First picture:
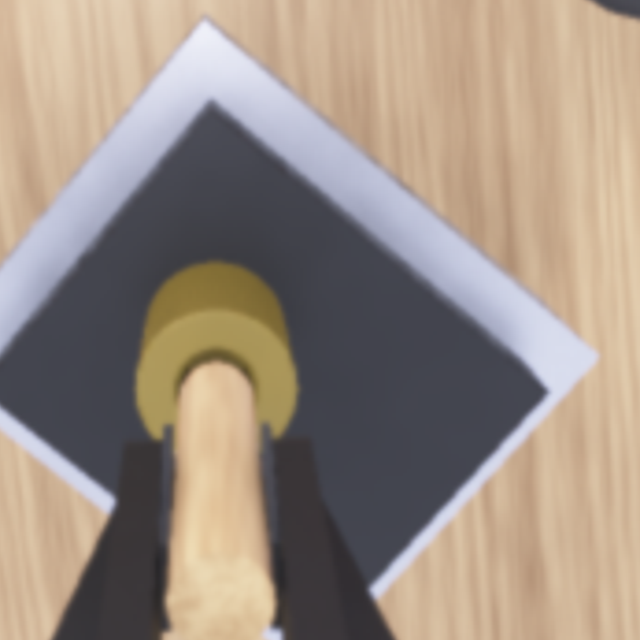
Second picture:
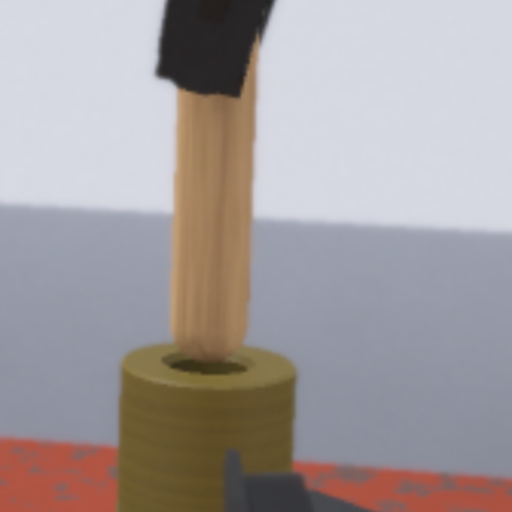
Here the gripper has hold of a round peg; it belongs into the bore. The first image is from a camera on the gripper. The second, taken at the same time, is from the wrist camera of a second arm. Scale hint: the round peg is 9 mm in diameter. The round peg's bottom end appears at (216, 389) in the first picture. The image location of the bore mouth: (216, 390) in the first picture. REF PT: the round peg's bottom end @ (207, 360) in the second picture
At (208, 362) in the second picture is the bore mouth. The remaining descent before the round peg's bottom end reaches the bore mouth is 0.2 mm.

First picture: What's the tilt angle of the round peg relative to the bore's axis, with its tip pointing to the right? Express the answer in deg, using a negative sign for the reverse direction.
0
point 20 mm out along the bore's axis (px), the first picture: (217, 442)
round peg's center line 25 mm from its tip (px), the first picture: (217, 455)
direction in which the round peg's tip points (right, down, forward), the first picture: [0.02, -0.20, 0.98]
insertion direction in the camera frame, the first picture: [0.02, -0.20, 0.98]
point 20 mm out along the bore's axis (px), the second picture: (214, 192)
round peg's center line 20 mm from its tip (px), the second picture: (213, 191)
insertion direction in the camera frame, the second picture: [-0.01, 0.98, 0.19]
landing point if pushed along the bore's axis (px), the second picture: (207, 362)
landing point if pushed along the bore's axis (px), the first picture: (216, 389)
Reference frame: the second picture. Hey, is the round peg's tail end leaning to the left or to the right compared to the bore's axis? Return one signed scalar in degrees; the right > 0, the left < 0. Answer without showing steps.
0
